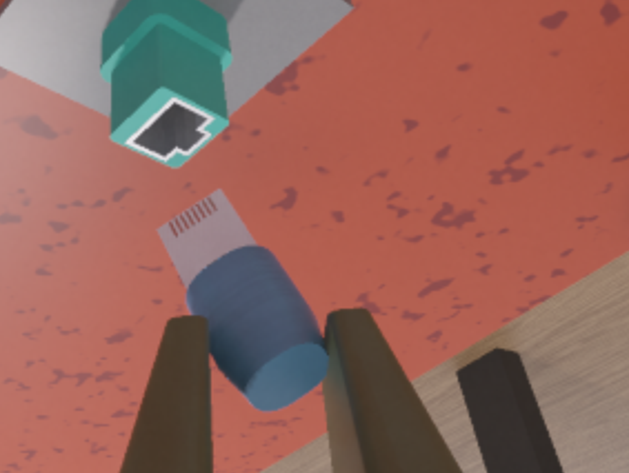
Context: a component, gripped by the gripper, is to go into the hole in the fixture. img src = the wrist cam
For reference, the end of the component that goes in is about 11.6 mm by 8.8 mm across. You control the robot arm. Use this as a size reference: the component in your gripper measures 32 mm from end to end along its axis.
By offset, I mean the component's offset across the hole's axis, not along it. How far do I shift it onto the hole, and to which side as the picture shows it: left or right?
3 mm to the left
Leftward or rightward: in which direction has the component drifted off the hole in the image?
Rightward
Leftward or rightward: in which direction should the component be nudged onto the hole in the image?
Leftward
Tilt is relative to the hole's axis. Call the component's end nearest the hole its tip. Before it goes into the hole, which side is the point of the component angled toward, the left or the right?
It's angled toward the left.
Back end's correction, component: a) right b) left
b
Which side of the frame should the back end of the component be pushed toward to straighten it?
Left
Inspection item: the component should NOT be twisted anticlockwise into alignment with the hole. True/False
False
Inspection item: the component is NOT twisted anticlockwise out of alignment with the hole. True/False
True
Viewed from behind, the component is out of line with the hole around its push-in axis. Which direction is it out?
Clockwise
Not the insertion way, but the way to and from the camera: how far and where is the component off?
3 mm too far from the camera
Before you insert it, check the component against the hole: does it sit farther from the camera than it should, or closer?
Farther
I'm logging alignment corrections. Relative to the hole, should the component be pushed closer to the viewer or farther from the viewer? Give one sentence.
It should be pushed closer to the viewer.
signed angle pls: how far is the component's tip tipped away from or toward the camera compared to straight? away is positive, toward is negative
+14°
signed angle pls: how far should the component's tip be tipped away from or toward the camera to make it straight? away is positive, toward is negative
-14°
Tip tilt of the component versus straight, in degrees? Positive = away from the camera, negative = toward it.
+14°
